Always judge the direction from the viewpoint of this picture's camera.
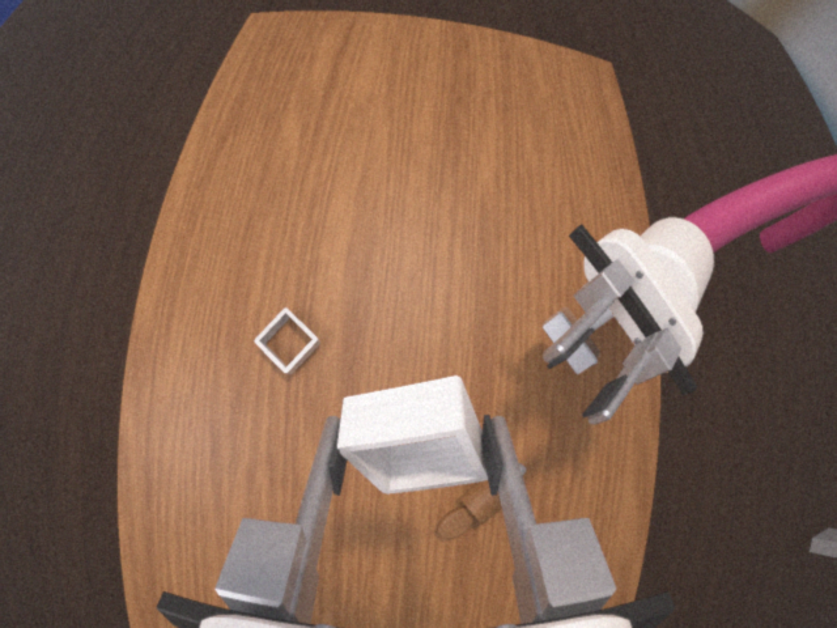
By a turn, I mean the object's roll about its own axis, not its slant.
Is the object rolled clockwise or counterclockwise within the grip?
counterclockwise
